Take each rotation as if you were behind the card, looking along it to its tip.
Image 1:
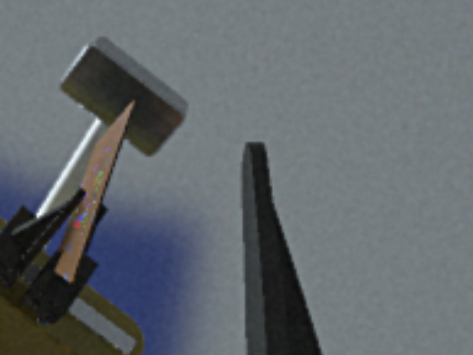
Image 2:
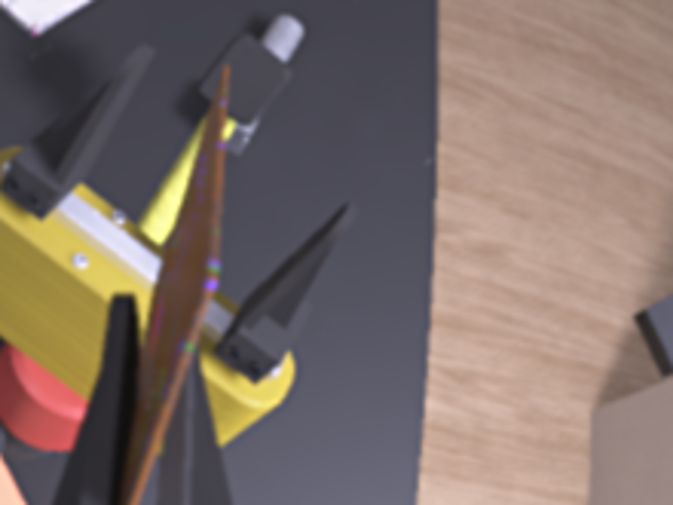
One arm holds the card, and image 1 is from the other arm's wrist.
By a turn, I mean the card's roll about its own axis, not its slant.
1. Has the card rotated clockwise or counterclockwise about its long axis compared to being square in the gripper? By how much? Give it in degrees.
18.7 deg clockwise
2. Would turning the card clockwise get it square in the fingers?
No
